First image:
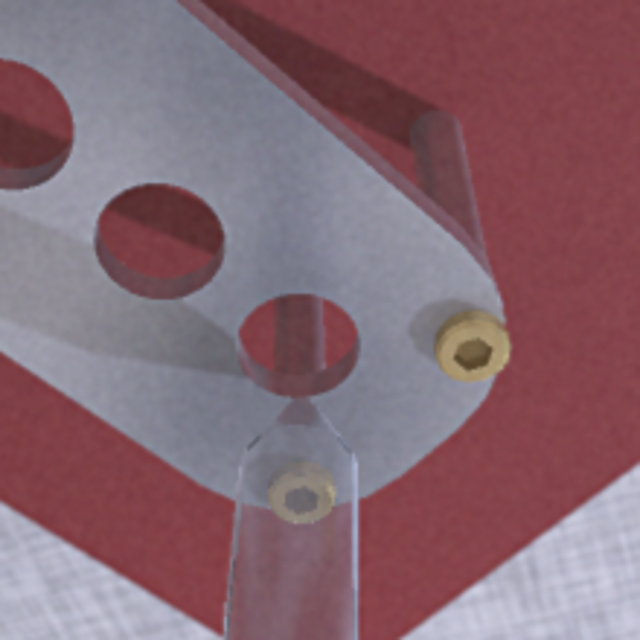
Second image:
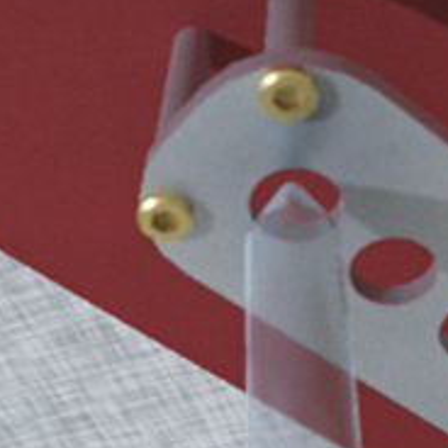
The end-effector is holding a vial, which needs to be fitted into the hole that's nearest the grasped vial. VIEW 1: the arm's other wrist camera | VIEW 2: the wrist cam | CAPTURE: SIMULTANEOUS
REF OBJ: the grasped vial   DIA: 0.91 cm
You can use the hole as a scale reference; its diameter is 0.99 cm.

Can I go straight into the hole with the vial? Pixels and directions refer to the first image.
Not yet. Swing the vial's back end 2° right, pivoting on its tip. Move the vial 4.0 mm towards the camera. Then slide it straight in.
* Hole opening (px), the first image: (298, 347)
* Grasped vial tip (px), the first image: (301, 408)
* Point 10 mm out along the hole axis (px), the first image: (299, 423)
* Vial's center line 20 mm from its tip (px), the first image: (293, 579)
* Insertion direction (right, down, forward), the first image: [0.01, -0.69, 0.73]
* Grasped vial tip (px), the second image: (291, 191)
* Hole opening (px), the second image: (295, 205)
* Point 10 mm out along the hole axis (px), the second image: (294, 268)
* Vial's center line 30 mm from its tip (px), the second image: (302, 413)
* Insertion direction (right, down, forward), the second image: [-0.01, -0.69, 0.73]
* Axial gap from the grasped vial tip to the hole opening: 2.7 mm
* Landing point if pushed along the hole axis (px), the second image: (292, 175)
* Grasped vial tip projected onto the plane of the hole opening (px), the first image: (301, 388)
